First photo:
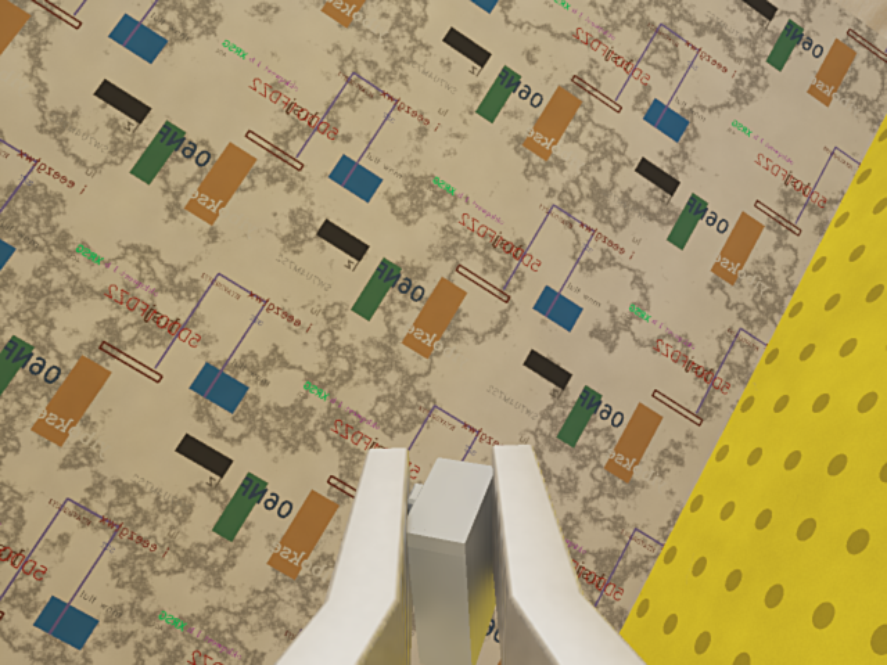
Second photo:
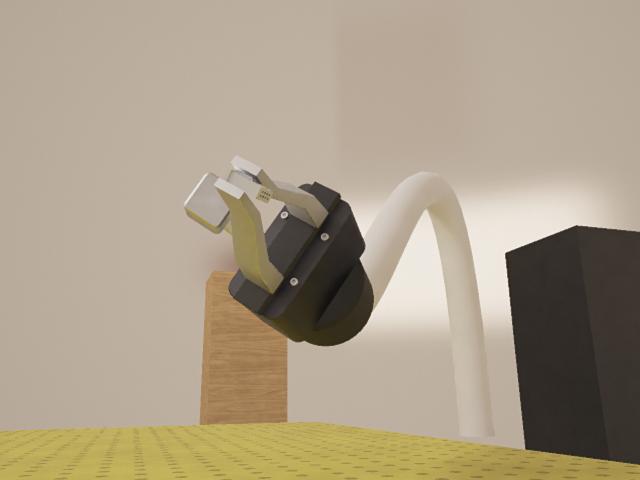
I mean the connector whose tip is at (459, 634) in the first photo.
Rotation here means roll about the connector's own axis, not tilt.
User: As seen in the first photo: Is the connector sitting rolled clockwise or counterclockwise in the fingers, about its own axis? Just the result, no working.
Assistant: Clockwise

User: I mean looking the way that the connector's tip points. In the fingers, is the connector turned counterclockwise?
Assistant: No

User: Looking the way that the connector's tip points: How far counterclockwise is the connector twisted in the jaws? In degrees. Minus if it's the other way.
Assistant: -19

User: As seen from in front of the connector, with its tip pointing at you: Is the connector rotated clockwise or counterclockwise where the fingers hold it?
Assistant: Counterclockwise
